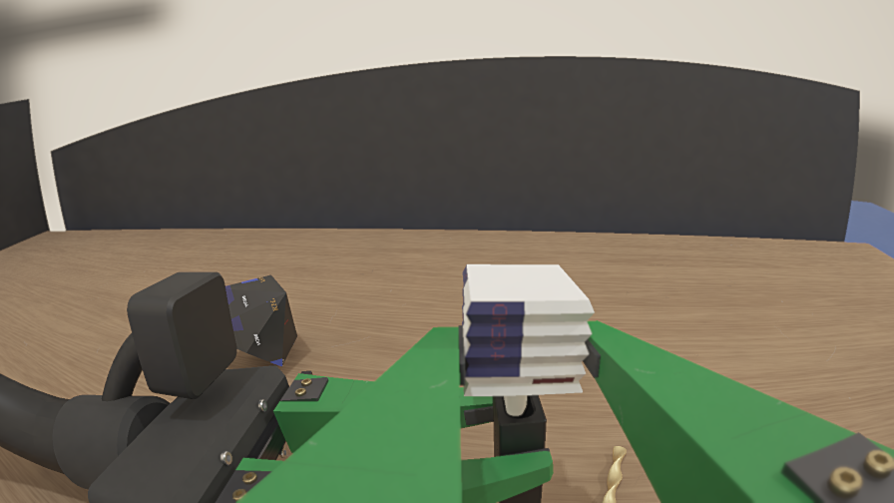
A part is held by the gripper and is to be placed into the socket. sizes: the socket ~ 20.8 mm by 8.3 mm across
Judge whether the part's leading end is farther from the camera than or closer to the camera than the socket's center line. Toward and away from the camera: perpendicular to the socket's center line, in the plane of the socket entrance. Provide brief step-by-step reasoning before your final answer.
Tip at (512, 401), socket at (517, 398)
Gap along the axis ≈ 1.3 mm
Pushed straight in, it lands at (512, 405)
Its miss has a component of 6.5 px closer to the camera
Scale that way ≈ 1.75 px/mm
Offset = 6.5 / 1.75 = 3.7 mm
Final answer: closer

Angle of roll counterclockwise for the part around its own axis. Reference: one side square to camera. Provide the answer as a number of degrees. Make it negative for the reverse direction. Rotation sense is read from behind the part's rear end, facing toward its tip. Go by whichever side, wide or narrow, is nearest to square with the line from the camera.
10

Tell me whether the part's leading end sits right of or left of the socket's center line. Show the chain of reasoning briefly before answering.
Tip at (512, 401), socket at (517, 398)
Gap along the axis ≈ 1.3 mm
Pushed straight in, it lands at (512, 405)
Its miss has a component of 4.5 px left
Scale that way ≈ 3.19 px/mm
Offset = 4.5 / 3.19 = 1.4 mm
Final answer: left

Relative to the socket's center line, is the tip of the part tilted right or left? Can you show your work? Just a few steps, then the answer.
Tip at (512, 401)
30 mm back along its center line: (519, 311)
If it were straight, that would be at (511, 312)
The difference has a component of 7.9 px right
At about 3.56 px/mm, that's 7.9 / 3.56 = 2.2 mm
Its rear end leans asin(2.2 / 30) = 4° that way, so its tip points left
Final answer: left
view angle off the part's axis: 56°
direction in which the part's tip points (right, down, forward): [0.00, 0.97, 0.23]
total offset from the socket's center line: 3.9 mm
